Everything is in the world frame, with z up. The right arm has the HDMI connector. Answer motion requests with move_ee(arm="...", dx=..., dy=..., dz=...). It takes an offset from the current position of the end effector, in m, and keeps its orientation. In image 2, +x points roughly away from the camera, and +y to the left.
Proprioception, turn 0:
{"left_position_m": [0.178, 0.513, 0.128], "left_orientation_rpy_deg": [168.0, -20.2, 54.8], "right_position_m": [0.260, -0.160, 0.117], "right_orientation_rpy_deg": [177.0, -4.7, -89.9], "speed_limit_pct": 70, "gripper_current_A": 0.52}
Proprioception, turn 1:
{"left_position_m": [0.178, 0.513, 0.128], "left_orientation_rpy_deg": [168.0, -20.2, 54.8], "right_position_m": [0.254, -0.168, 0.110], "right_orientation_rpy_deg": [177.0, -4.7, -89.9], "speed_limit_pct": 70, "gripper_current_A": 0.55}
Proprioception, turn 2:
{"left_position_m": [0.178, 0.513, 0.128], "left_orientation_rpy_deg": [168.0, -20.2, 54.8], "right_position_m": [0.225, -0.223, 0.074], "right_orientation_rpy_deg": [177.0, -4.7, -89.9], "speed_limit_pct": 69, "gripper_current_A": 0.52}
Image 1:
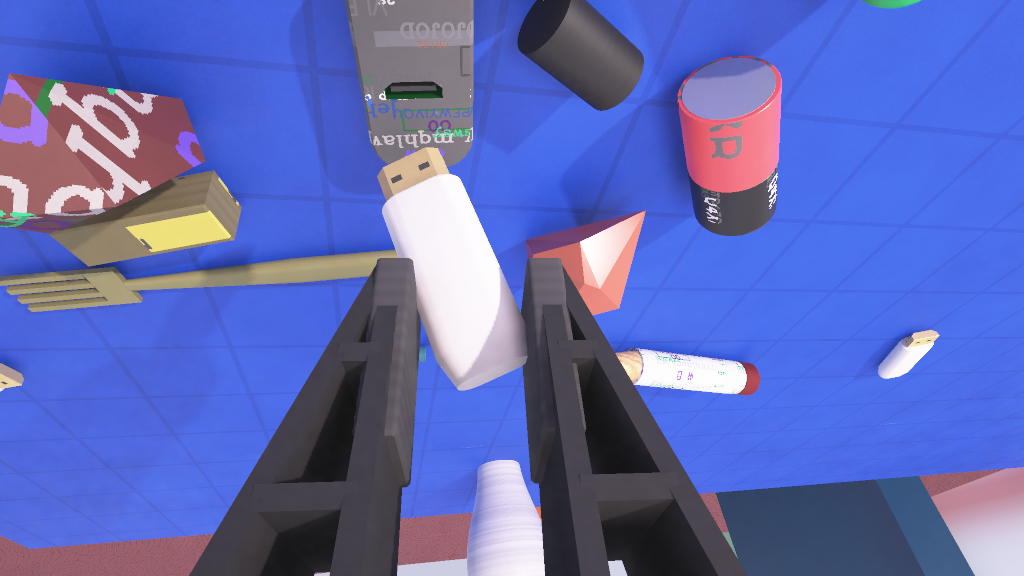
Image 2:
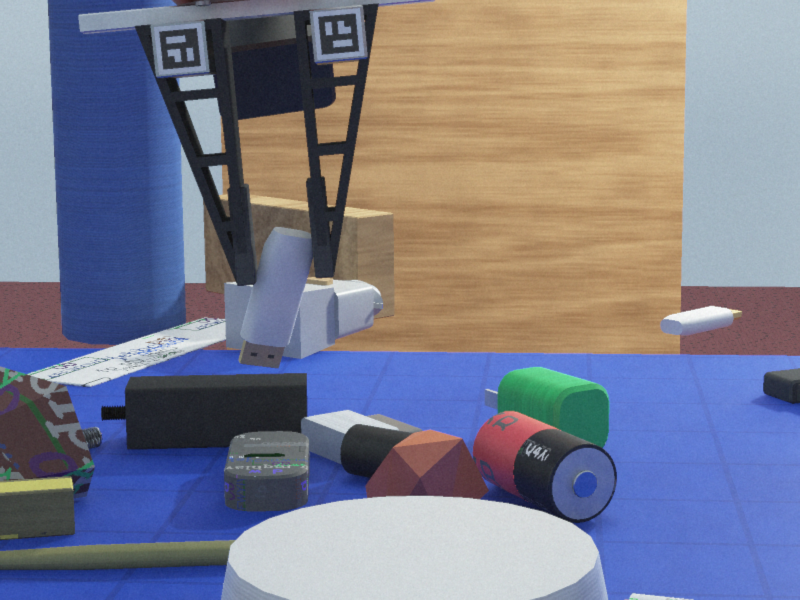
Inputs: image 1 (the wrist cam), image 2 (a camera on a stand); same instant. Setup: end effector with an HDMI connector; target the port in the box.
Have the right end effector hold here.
move_ee(arm="right", dx=0.000, dy=0.000, dz=0.000)
